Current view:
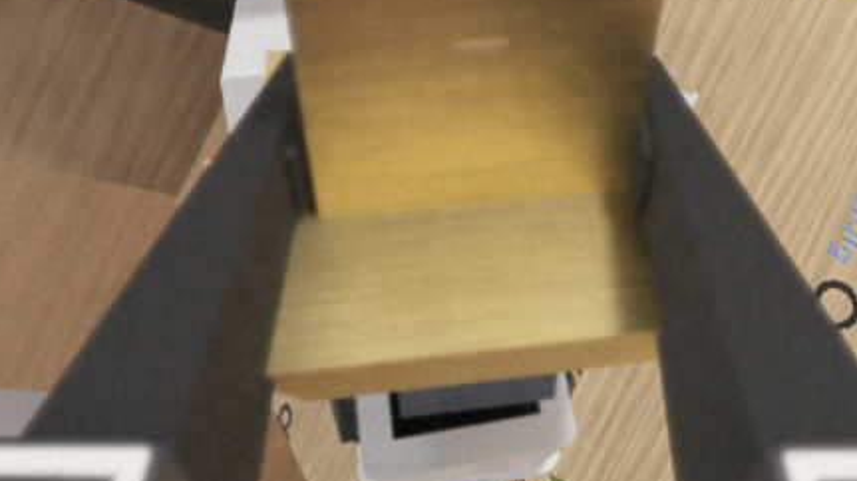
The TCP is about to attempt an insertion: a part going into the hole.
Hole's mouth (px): (456, 347)
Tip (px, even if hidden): (469, 339)
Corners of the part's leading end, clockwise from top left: (397, 286), (525, 273), (549, 399), (404, 416)
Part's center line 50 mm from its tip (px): (471, 114)
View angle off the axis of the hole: 12°
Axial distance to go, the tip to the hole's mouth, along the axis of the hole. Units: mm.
Unclear when looking along the axis: roughly 0 to 12 mm. A side view would help.
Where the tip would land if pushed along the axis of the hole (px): (467, 345)
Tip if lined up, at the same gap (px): (457, 342)
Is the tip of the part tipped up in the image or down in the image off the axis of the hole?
Down
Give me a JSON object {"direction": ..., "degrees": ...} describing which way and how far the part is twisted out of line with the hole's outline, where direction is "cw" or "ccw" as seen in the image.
{"direction": "cw", "degrees": 3}
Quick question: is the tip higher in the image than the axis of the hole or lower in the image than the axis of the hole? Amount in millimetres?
0 mm
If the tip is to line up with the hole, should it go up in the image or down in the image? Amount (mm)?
0 mm
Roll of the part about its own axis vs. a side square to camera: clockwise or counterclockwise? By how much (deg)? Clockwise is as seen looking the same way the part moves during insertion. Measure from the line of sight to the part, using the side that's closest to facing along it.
Counterclockwise, 7°
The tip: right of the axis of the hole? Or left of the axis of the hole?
Right
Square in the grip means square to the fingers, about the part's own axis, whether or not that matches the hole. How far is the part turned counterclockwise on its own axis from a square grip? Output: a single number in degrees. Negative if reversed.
7
